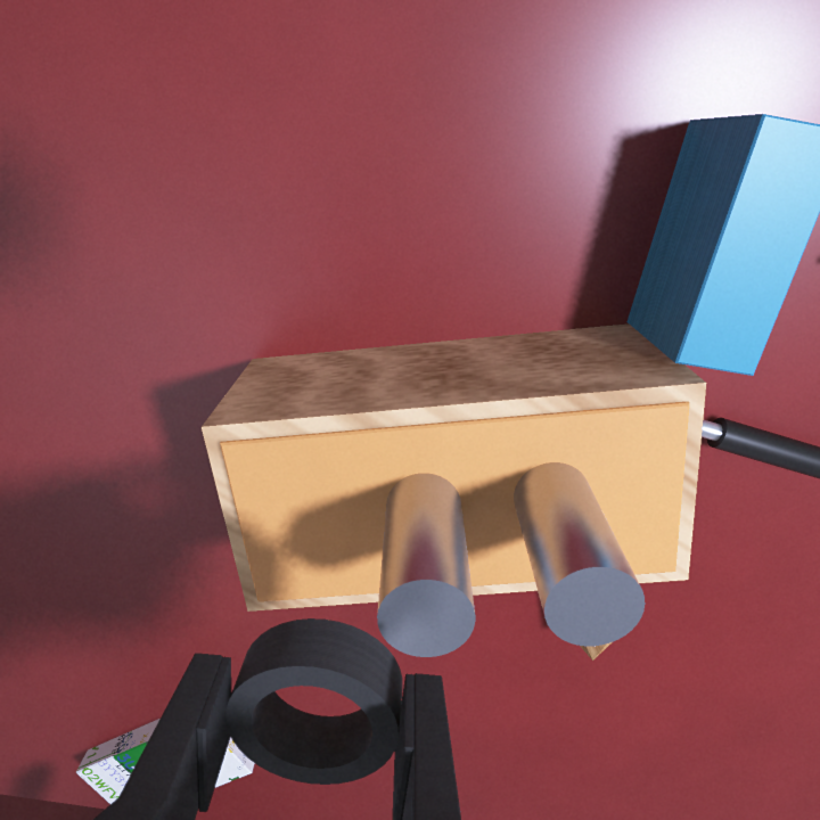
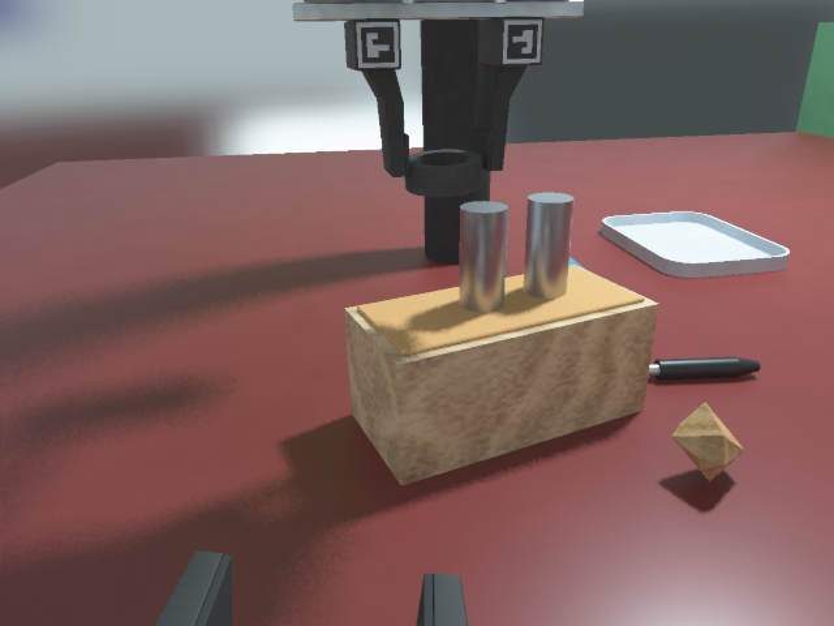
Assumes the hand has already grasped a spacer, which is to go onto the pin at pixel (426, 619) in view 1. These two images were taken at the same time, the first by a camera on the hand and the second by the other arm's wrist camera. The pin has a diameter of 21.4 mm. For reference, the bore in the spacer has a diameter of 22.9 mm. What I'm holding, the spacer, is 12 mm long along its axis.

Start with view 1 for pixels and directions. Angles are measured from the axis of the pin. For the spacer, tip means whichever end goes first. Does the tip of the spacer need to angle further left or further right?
Further left

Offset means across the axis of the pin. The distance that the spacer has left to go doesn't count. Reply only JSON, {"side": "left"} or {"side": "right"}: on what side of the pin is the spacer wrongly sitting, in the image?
{"side": "left"}

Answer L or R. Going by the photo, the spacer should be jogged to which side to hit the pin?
R

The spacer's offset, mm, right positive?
-20.7 mm

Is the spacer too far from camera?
Yes

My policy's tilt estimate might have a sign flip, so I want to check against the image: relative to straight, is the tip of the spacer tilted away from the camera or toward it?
The tip is tilted toward the camera.
